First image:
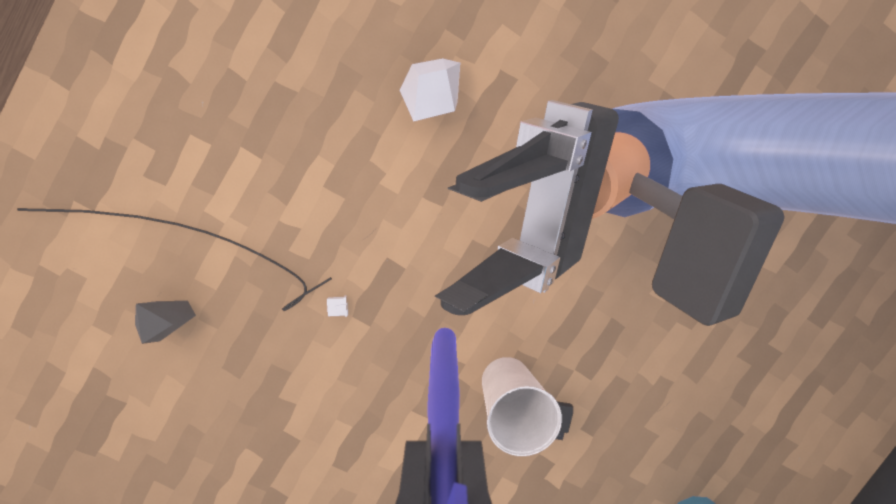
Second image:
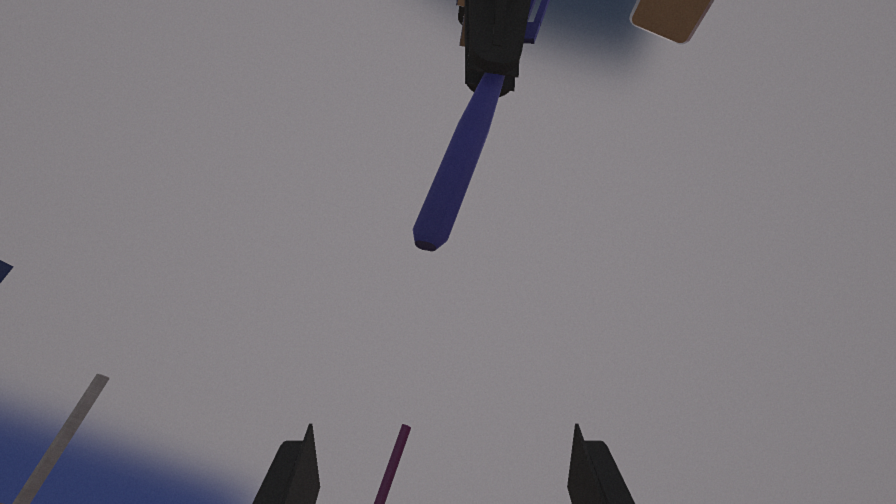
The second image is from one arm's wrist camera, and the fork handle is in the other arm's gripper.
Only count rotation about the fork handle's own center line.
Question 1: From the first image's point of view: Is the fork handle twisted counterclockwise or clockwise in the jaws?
clockwise
